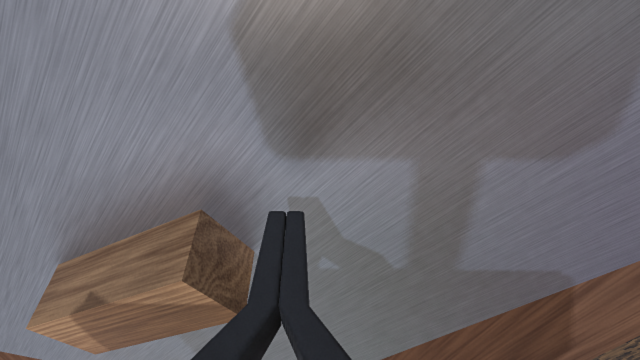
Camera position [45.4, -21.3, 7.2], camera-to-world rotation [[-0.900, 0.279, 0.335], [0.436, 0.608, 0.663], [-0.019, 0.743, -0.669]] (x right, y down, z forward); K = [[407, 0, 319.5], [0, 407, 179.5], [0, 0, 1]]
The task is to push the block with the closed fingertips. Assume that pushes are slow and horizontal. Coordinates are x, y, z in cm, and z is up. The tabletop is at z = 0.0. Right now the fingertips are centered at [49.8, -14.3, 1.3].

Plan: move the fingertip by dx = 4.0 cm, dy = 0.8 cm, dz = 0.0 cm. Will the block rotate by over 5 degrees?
No.
